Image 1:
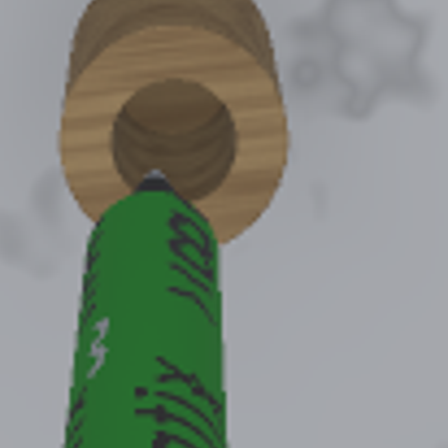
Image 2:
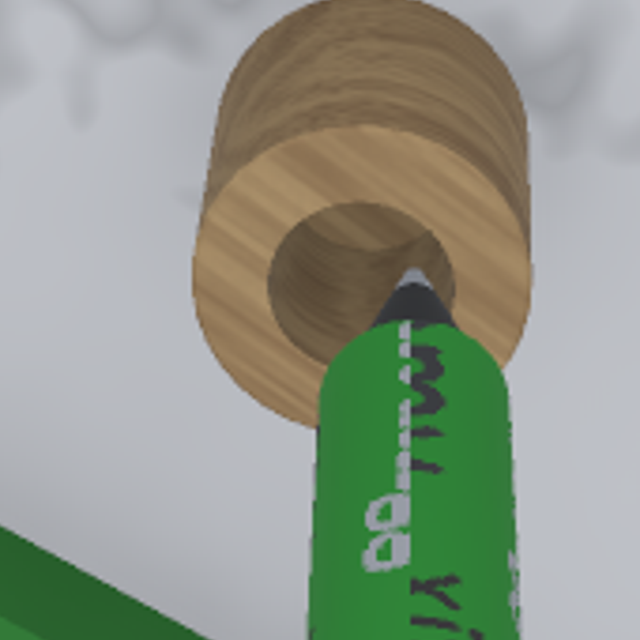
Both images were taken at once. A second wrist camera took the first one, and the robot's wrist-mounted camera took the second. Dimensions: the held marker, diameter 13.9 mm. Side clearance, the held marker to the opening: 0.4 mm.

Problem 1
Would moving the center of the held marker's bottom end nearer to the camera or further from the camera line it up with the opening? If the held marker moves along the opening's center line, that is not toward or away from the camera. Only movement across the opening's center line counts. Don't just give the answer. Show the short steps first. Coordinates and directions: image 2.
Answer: Image 2: leading end at (414, 276), opening at (361, 289)
Image 1: leading end at (155, 175), opening at (174, 142)
Let g be the gap along the axis, d the offset away from image 2's camera, and s the offset to the right in image 2
s ≈ 4.1 mm
In image 2 it looks -1.3 mm out along the axis: 0.45 g + 0.89 d - 0.02 s = -1.3
In image 1 it looks 3.5 mm out along the axis: 0.36 g - 0.72 d + 0.59 s = 3.5
Solving: g = 0.1 mm, d = -1.4 mm
Final answer: further

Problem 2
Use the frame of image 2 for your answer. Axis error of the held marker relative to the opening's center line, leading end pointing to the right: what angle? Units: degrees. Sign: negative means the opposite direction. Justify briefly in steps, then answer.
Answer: Leading end at (414, 276)
30 mm back along its center line: (414, 473)
If it were straight, that would be at (405, 473)
The difference has a component of 8.6 px to the right
At about 14.26 px/mm, that's 8.6 / 14.26 = 0.6 mm
Its rear end leans asin(0.6 / 30) = 1° that way, so its leading end points to the left
Final answer: -1
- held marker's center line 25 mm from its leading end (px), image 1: (151, 278)
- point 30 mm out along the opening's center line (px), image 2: (346, 485)
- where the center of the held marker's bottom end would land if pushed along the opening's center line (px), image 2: (414, 275)
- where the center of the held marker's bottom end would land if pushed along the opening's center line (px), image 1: (155, 174)
